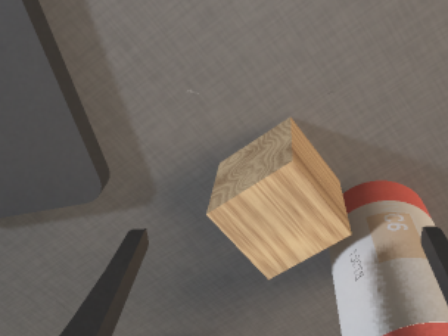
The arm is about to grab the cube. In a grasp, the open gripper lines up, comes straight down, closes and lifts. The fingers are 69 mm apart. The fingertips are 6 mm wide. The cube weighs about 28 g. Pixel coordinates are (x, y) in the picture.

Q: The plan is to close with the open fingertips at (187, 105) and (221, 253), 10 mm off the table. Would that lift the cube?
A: No.
